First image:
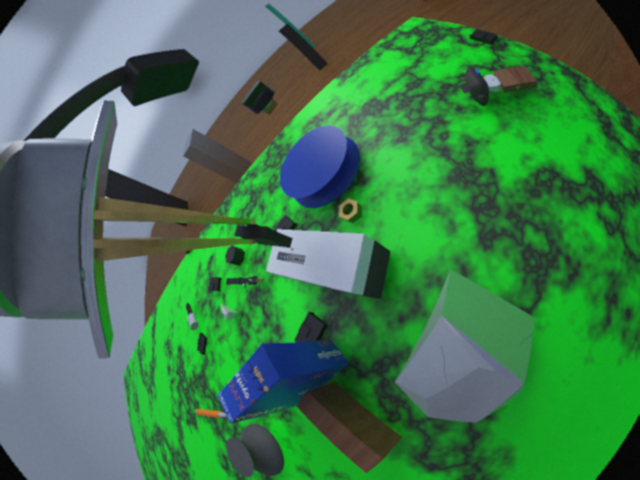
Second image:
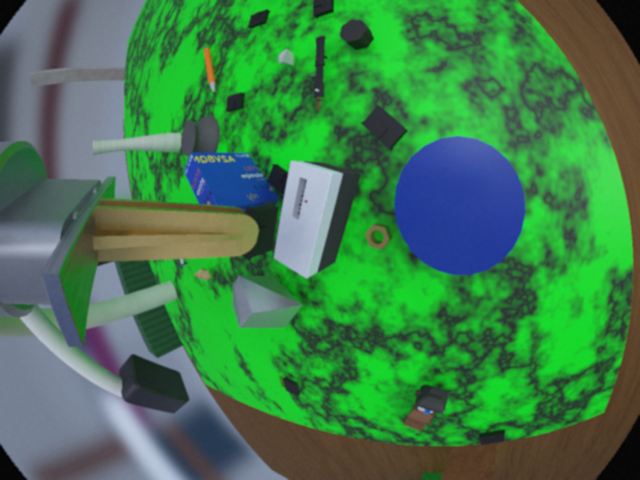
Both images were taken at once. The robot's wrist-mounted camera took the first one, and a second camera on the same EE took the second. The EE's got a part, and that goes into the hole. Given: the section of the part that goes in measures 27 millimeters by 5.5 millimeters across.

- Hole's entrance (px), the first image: x=290, y=257
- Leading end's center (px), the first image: x=275, y=241
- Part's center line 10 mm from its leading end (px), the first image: x=261, y=236
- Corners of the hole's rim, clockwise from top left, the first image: x=278, y=251, x=305, y=255, x=303, y=264, x=276, y=259
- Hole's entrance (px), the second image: x=299, y=198
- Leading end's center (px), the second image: x=272, y=227
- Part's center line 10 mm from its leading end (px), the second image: x=259, y=231
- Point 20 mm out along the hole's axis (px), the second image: x=277, y=201
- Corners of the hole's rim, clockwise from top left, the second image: x=299, y=176, x=307, y=179, x=298, y=219, x=291, y=216
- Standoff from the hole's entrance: 26 mm
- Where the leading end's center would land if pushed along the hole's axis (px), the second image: x=300, y=220
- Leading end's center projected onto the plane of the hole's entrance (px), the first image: x=306, y=253
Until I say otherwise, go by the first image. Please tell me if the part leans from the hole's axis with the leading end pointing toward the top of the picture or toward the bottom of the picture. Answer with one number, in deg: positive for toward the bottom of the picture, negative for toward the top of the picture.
0
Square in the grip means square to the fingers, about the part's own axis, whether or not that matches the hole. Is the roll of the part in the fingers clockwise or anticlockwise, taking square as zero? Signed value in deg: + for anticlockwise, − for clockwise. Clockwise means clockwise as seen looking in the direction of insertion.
-1
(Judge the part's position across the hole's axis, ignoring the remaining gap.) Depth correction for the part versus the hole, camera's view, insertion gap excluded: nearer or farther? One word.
farther
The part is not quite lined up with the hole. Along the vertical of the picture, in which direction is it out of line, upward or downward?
Upward
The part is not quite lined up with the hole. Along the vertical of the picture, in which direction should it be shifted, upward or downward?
Downward
